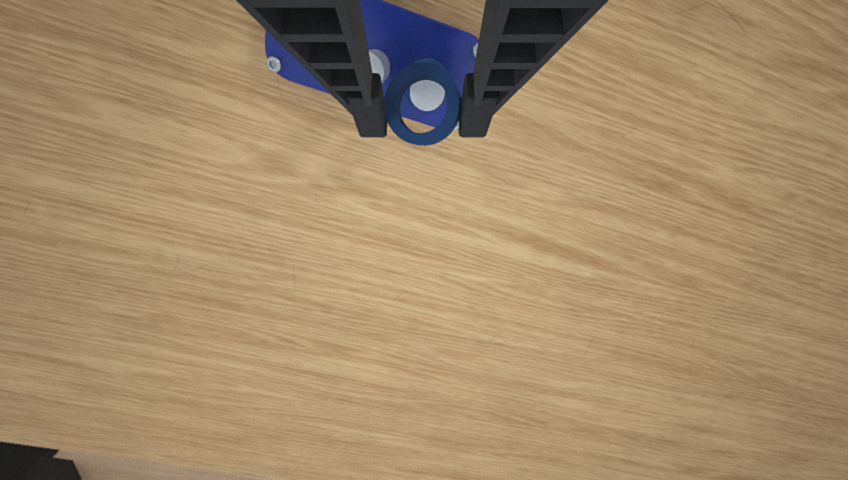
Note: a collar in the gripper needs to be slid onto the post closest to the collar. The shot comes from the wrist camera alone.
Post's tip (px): (427, 92)
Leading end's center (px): (424, 107)
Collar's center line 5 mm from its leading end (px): (421, 105)
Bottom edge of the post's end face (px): (427, 110)
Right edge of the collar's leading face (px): (461, 106)
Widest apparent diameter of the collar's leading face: 78 px
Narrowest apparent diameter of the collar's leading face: 71 px
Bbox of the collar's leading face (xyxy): [389, 67, 461, 145]
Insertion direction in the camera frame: [0.00, -0.52, 0.86]

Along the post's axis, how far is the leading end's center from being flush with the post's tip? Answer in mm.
Can't tell exactly when looking along the axis: probably 33 to 49 mm. A look from the side would settle it.
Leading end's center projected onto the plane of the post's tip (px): (424, 90)

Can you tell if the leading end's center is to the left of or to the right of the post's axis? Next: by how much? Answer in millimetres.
1.3 mm left

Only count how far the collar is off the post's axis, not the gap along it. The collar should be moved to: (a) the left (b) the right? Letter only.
b

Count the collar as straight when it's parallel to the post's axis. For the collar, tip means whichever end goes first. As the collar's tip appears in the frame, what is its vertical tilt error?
Tip tilted down

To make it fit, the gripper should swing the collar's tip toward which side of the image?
Left
